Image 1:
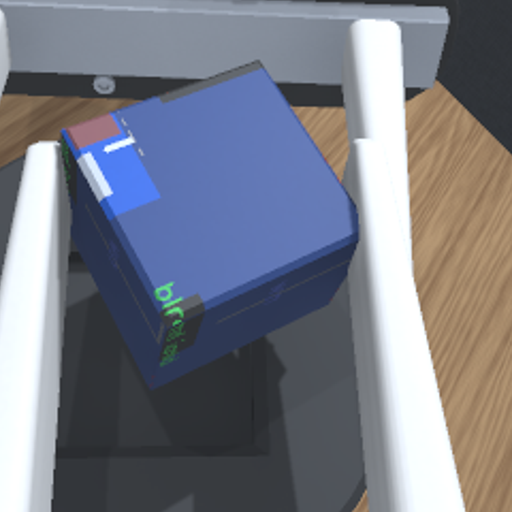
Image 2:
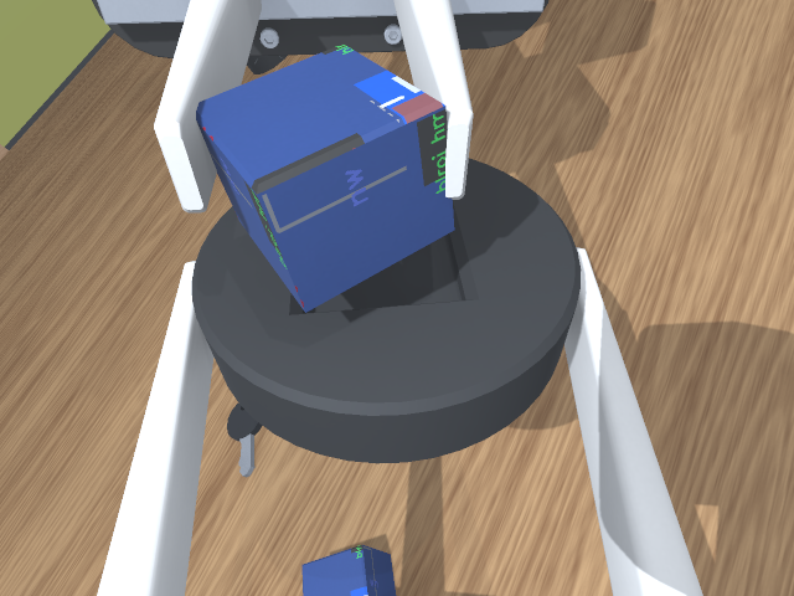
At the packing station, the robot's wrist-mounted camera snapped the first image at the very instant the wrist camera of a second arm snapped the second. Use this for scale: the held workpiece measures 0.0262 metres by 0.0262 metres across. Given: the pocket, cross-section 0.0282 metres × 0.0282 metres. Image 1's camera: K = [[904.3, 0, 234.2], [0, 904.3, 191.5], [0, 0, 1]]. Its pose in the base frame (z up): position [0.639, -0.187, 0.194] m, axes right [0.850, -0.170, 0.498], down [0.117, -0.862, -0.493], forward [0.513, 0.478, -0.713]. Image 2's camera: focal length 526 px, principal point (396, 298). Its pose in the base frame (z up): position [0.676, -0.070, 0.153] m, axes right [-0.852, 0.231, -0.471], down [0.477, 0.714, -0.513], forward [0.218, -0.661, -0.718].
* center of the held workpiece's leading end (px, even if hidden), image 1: (194, 262)
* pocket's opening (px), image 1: (150, 339)
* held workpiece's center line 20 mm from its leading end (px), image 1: (215, 187)
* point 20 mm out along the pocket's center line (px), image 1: (145, 284)
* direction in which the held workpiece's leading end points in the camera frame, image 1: [-0.16, 0.49, 0.85]
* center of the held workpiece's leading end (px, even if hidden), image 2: (342, 228)
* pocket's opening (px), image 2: (379, 245)
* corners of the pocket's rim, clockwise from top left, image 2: (306, 205), (442, 195), (466, 292), (300, 306)
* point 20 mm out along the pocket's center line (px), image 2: (372, 150)
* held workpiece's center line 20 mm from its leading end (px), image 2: (311, 117)
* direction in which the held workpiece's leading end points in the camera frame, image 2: [0.13, 0.66, 0.74]
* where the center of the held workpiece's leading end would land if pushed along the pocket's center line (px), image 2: (348, 273)
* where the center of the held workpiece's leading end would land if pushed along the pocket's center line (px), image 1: (193, 291)
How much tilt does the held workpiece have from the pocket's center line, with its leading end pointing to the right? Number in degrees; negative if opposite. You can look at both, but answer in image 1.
-6.3
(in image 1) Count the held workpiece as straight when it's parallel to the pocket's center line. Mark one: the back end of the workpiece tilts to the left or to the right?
right
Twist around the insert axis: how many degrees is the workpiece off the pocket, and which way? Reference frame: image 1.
27.8°, counterclockwise
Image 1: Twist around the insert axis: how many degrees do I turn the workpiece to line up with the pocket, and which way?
27.8°, clockwise
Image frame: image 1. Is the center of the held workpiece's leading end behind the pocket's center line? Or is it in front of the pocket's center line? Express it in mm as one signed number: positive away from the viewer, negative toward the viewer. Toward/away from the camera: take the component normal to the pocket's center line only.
6.9
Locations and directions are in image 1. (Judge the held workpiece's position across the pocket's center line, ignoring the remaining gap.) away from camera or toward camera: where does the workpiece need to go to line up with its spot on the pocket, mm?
toward camera, 6.9 mm
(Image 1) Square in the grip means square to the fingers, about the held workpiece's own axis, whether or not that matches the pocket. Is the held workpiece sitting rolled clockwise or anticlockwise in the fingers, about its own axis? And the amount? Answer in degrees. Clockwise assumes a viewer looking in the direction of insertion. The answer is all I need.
anticlockwise, 27.9°
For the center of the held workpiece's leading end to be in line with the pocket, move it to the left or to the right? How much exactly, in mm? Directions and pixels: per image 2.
right, 6.1 mm
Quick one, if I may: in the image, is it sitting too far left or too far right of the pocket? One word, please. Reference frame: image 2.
left
